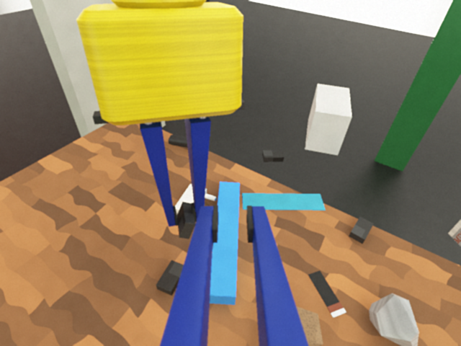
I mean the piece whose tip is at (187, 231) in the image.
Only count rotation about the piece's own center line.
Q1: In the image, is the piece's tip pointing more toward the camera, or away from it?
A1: Toward
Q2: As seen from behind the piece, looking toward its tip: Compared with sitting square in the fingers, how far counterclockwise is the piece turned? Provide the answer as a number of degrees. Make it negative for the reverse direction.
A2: 24
